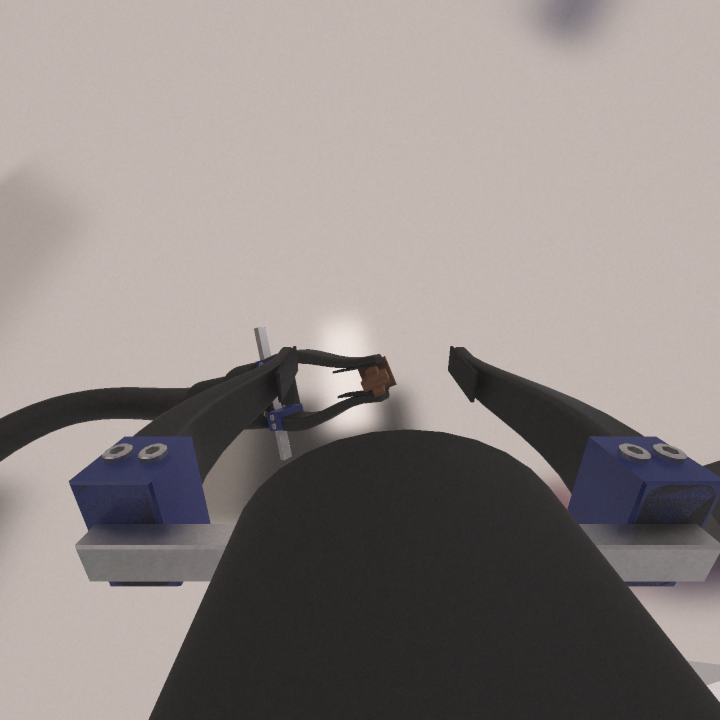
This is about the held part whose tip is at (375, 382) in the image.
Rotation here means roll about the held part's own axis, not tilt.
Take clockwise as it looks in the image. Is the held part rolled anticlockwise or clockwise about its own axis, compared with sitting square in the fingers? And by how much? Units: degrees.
Anticlockwise, 11°
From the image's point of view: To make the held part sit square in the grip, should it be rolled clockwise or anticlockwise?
Clockwise
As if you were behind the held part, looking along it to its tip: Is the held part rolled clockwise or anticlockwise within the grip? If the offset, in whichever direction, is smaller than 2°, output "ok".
Clockwise
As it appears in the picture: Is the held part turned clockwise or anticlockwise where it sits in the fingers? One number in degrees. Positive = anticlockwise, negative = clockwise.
11
